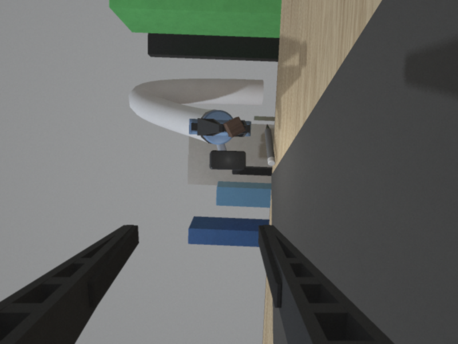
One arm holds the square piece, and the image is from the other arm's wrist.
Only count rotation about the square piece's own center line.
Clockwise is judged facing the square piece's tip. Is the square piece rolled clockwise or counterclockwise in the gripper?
counterclockwise

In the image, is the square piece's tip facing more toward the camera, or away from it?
toward

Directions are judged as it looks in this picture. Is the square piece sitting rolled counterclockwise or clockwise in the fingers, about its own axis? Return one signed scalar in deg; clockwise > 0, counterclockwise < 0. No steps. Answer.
-30

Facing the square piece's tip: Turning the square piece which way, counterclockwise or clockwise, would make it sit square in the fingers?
clockwise
